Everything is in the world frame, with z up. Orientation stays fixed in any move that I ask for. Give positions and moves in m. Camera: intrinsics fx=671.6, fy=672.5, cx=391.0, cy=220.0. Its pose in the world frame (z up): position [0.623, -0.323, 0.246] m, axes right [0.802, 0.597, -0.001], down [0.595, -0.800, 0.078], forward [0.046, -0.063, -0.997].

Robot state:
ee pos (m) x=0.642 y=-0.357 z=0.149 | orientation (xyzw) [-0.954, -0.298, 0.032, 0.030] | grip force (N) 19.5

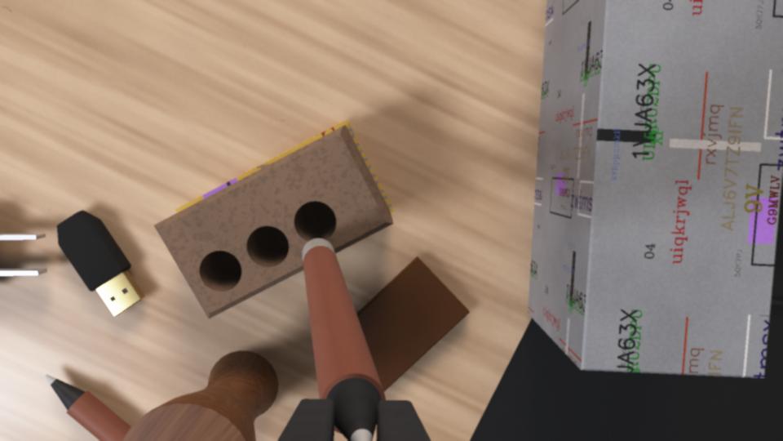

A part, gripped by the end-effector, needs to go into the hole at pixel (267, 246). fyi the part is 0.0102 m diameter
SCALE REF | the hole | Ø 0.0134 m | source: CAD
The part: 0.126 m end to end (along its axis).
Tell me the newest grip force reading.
19.5 N
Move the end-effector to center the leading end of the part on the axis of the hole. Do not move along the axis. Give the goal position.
x=0.628 y=-0.365 z=0.150
